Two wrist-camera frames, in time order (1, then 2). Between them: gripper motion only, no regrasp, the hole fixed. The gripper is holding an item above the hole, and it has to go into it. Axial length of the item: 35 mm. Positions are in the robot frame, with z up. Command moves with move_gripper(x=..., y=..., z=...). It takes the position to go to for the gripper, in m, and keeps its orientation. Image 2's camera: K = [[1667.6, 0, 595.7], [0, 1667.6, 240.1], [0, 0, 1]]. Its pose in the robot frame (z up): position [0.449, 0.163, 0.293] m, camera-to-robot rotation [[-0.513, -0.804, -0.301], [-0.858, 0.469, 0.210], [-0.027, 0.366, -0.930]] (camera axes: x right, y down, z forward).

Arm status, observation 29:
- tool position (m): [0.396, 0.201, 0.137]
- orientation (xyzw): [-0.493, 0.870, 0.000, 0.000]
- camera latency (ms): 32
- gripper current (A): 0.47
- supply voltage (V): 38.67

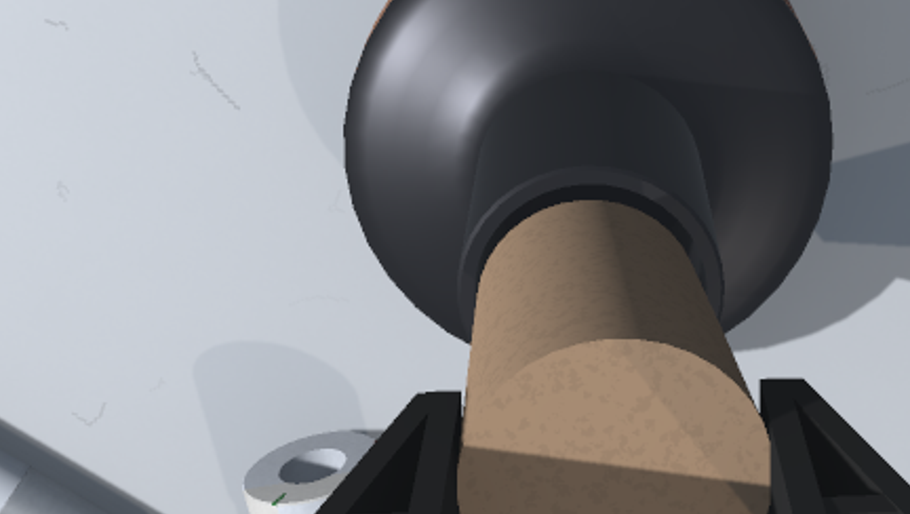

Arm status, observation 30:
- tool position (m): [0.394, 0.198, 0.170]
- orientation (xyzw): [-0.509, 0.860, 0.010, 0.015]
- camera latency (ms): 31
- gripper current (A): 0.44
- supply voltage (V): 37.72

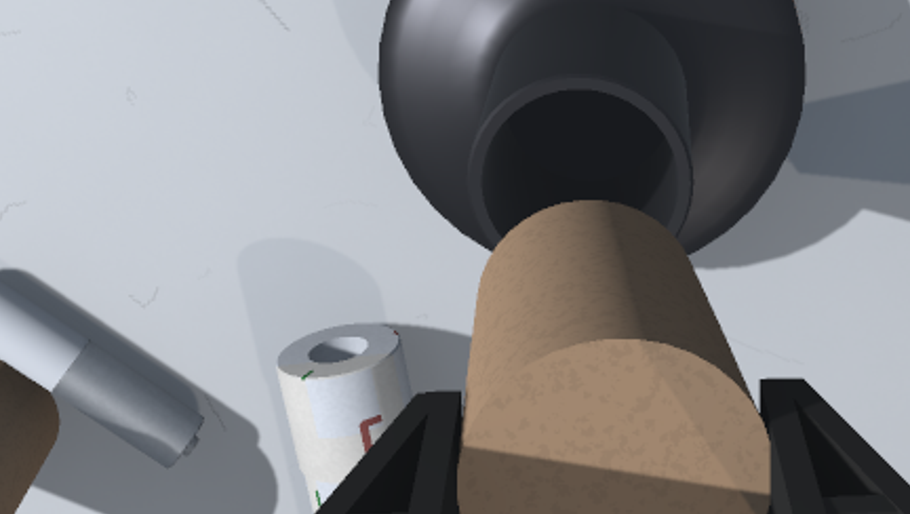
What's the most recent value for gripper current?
0.44 A
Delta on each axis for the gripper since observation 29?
[-0.002, -0.003, 0.033]
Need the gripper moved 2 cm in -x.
move_gripper(x=0.374, y=0.198, z=0.170)
